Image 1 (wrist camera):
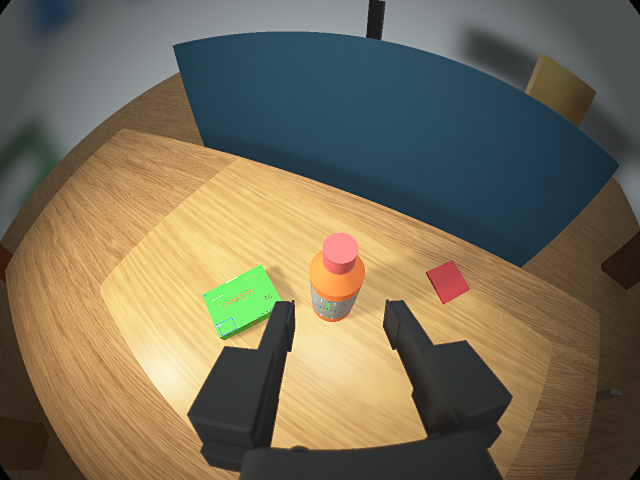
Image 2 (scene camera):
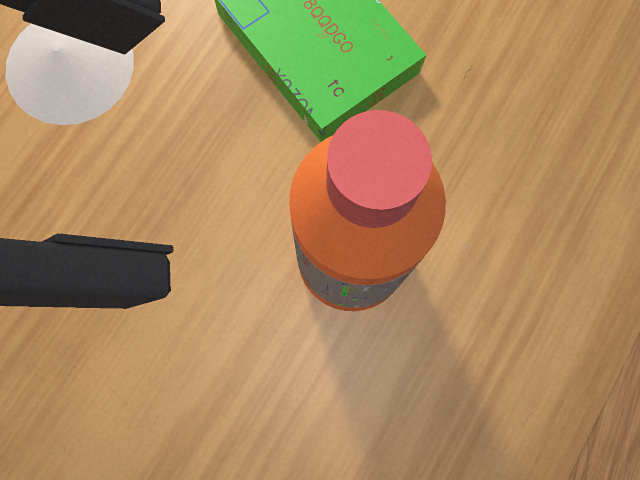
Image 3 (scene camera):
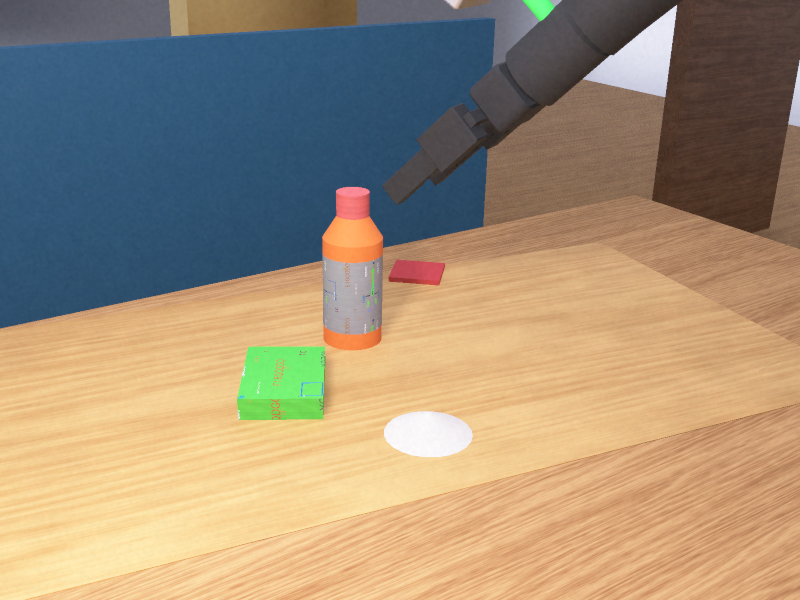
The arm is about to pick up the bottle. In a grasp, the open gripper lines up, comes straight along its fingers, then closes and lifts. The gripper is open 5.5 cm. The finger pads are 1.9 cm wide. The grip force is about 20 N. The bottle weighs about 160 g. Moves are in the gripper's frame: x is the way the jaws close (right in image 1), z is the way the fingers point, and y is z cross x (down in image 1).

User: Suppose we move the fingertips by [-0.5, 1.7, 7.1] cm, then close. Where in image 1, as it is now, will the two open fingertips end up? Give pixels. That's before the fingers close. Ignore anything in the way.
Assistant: [297, 292] and [358, 292]

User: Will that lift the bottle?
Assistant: No

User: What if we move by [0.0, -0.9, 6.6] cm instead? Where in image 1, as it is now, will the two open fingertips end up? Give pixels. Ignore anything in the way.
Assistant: [302, 266] and [366, 266]

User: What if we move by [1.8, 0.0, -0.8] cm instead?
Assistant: [324, 321] and [415, 318]

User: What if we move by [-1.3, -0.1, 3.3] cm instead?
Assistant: [282, 289] and [357, 290]

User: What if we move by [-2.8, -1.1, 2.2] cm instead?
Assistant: [257, 282] and [337, 283]

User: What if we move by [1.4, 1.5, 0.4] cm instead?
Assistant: [317, 331] and [399, 328]

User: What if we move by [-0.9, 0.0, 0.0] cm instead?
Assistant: [281, 313] and [370, 313]

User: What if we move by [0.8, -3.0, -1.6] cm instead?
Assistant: [306, 278] and [411, 277]

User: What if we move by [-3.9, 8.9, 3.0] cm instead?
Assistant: [259, 378] and [320, 381]
